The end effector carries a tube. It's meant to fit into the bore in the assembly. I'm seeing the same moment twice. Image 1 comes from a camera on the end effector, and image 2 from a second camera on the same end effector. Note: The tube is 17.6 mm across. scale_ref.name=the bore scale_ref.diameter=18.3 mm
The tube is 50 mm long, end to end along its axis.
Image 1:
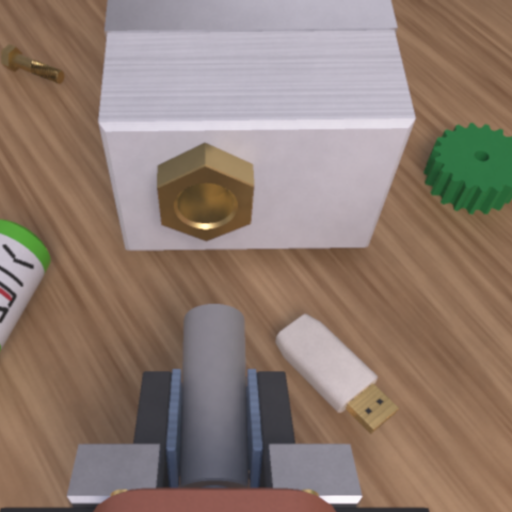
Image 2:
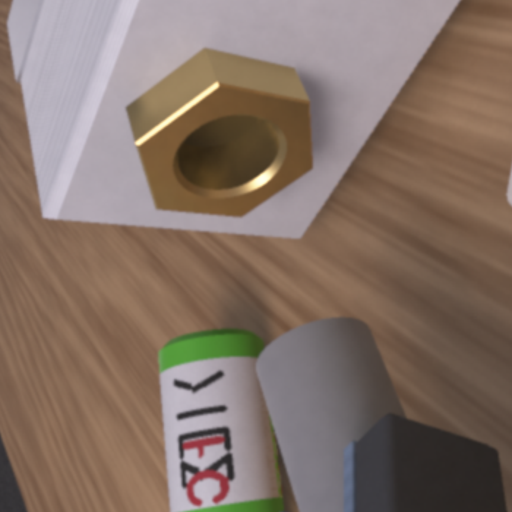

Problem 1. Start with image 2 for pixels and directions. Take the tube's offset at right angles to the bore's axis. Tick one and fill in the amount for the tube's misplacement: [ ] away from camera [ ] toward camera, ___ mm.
Toward camera, 1.0 mm

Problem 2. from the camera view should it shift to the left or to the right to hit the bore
to the left

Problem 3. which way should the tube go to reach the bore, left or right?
left
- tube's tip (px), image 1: (214, 320)
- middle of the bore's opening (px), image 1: (205, 207)
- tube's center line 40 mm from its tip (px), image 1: (214, 452)
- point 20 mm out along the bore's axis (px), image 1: (206, 257)
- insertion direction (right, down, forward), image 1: [-0.02, -0.90, 0.43]
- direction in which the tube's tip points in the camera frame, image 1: [0.00, -0.90, 0.43]
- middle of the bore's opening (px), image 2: (231, 158)
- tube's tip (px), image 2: (314, 351)
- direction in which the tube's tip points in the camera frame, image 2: [-0.33, -0.77, 0.54]
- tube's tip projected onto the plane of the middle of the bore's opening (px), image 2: (240, 151)
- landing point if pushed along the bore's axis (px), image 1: (211, 209)

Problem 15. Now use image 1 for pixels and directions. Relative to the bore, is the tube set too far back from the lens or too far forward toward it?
Too far back from the lens, 1.0 mm.

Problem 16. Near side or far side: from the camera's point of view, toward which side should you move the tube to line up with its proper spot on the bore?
Near side
